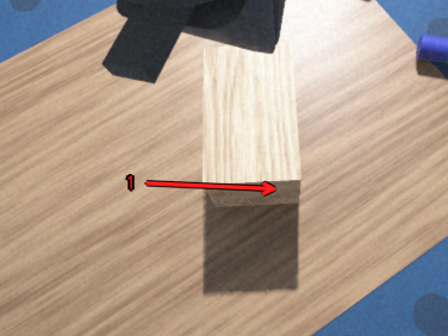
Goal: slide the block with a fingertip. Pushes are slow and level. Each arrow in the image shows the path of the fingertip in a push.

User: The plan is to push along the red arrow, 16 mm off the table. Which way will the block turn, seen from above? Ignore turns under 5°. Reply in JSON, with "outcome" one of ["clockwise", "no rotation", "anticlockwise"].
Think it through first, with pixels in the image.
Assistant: The push goes from (147, 183) to (273, 188).
In the image, it goes mostly right.
The center of mass is at (252, 127). Projected to the push's height, it's at (253, 132).
The push's line passes below the center of mass.
Pushing right, below the center of mass, turns it counterclockwise.
Answer: {"outcome": "anticlockwise"}
